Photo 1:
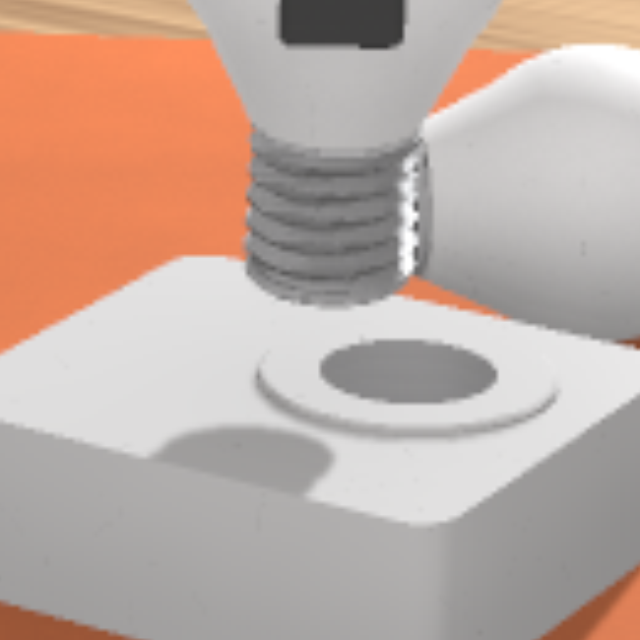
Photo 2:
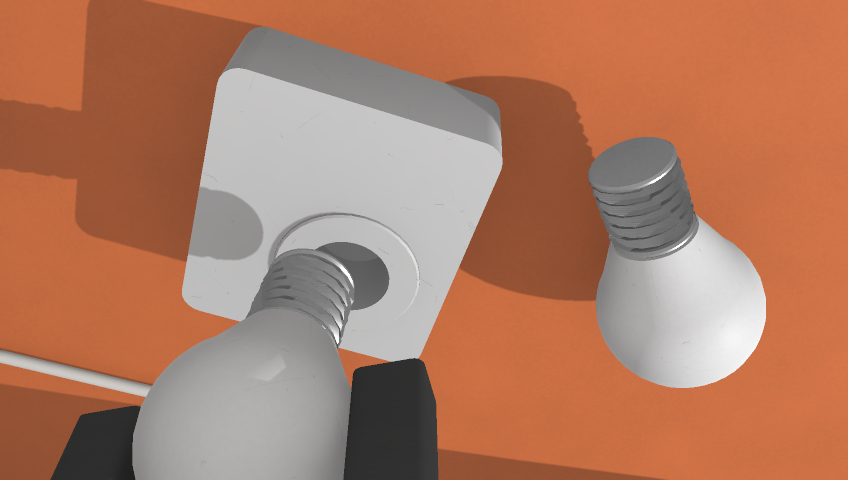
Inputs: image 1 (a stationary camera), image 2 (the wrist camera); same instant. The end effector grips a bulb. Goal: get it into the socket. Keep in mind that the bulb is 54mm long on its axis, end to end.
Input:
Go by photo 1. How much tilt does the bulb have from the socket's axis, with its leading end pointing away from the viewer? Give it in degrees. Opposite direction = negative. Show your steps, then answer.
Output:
If it were straight, the bulb would be seen about 70° from end-on
It's seen about 65° from end-on
Its back end leans 70 - 65 = 5° toward the viewer, so its leading end points away from the viewer
Answer: +5
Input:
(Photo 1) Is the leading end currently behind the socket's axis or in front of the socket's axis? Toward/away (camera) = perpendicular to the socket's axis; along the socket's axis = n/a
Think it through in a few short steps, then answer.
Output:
Photo 1: leading end at [327, 273], socket at [407, 371]
Photo 2: leading end at [312, 281], socket at [345, 277]
Let g be the gap along the axis, d the offset away from photo 1's camera, and s the offset to the right in photo 1
s ≈ -8.3 mm
In photo 1 it looks 9.3 mm out along the axis: 0.93 g + 0.36 d = 9.3
In photo 2 it looks -5.9 mm across the axis (right is positive): 0.91 d + 0.41 s = -5.9
Solving: g = 11.1 mm, d = -2.7 mm
Answer: in front
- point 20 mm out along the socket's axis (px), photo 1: [415, 182]
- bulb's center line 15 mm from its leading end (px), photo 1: [334, 134]
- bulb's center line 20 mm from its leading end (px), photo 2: [283, 358]
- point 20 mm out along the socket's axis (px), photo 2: [330, 345]
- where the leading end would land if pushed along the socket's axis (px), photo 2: [321, 246]
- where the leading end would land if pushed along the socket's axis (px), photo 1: [323, 378]
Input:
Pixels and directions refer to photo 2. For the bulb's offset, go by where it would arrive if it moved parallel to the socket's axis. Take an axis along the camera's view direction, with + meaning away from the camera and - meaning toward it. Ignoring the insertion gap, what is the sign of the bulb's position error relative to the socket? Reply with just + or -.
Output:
-
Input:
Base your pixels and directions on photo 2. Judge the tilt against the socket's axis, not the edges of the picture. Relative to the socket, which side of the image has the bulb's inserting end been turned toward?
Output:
Right
